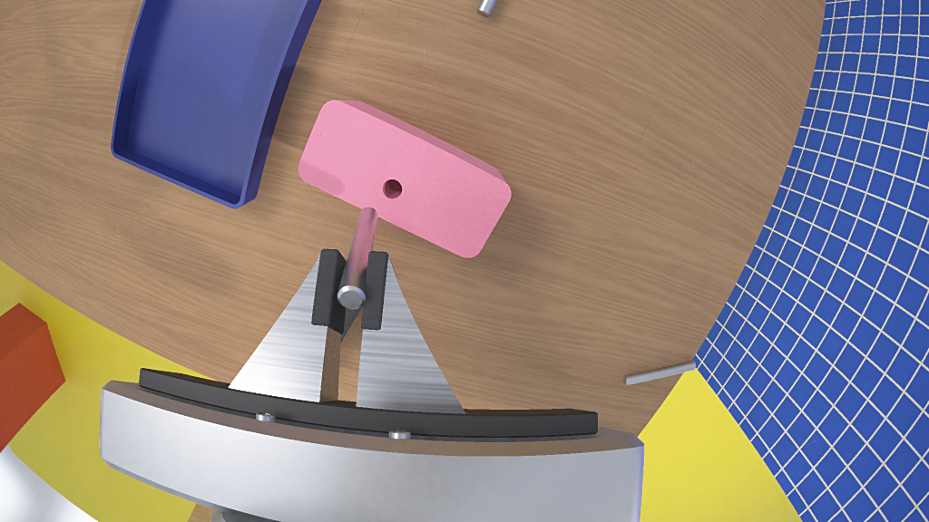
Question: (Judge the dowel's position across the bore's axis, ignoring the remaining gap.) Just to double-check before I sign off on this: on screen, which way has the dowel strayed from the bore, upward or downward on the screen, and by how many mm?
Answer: Downward, 8 mm
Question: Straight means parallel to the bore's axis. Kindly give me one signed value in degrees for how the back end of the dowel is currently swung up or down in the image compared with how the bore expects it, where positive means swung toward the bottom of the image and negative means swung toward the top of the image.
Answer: +6°
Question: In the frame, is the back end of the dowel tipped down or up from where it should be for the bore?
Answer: down
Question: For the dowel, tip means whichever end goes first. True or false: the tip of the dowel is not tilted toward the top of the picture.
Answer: False
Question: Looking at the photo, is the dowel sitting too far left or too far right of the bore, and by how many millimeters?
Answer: Too far left, 8 mm
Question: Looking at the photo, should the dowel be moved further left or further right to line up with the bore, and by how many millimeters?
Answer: Further right, 8 mm
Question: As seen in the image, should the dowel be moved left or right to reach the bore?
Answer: Right
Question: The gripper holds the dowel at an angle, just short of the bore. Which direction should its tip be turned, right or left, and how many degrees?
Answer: Right, 7 degrees
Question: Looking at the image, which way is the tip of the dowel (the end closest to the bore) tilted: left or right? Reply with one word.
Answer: left
